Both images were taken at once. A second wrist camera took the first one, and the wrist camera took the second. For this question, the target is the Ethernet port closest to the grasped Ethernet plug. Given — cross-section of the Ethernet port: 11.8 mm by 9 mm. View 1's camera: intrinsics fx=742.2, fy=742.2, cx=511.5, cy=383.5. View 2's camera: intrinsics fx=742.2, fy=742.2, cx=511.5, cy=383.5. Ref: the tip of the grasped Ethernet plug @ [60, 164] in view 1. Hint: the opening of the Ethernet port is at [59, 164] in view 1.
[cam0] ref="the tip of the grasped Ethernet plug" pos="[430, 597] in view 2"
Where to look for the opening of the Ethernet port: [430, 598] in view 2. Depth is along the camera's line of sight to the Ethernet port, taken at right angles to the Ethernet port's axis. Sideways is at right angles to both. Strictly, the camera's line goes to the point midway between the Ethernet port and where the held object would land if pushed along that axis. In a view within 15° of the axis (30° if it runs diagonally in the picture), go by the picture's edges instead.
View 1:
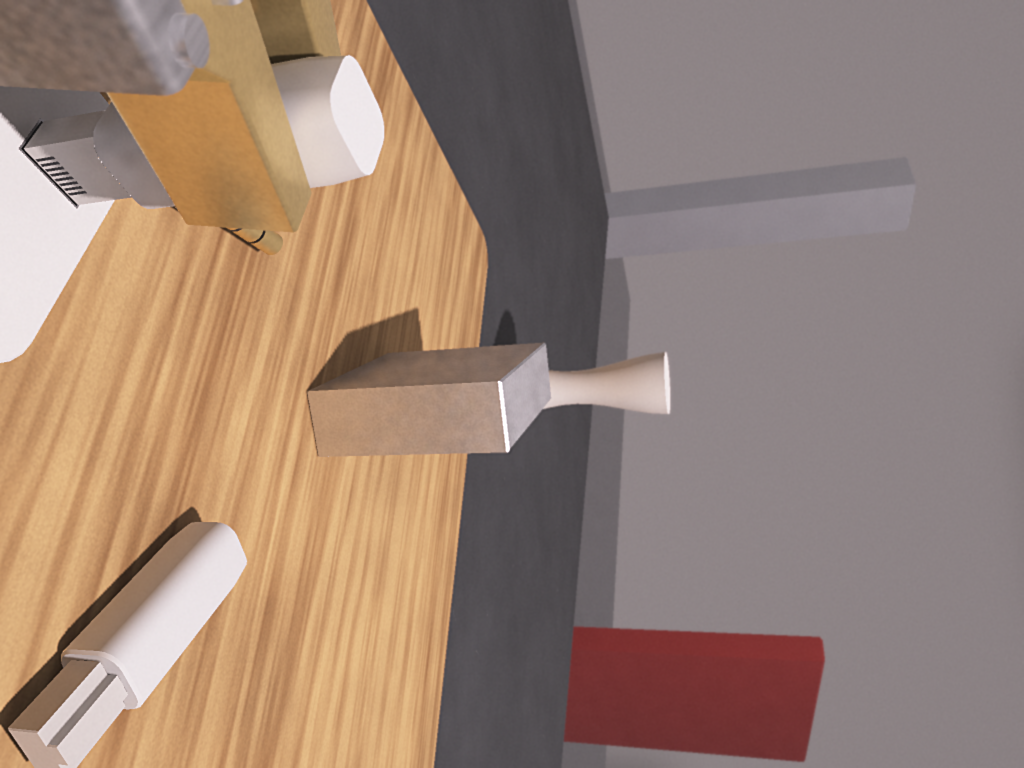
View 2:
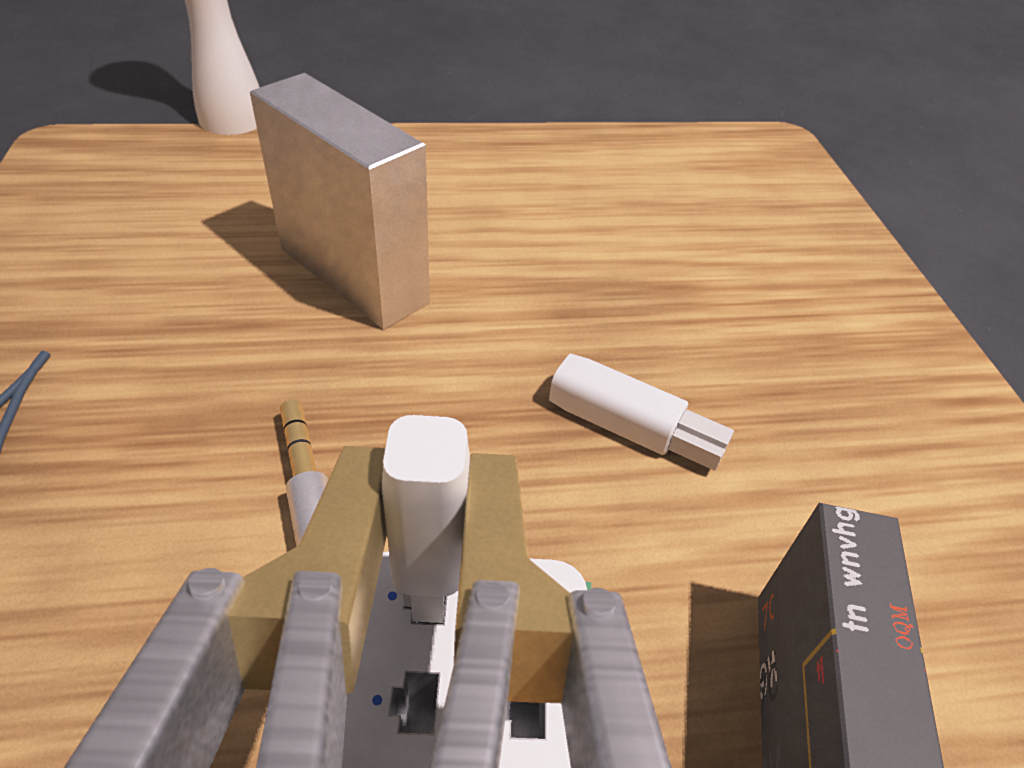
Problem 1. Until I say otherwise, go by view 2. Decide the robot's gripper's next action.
It's lined up and straight, so slide it straight in.
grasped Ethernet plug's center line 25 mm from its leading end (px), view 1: [189, 143]
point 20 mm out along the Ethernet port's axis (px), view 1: [161, 147]
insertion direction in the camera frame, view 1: [-0.96, 0.05, 0.28]
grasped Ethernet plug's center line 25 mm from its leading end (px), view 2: [428, 538]
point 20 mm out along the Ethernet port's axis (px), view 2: [428, 551]
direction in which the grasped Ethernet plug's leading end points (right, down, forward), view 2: [-0.07, 0.68, 0.73]
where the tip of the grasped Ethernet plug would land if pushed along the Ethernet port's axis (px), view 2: [430, 598]
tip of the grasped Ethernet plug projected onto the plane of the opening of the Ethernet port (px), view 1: [59, 164]
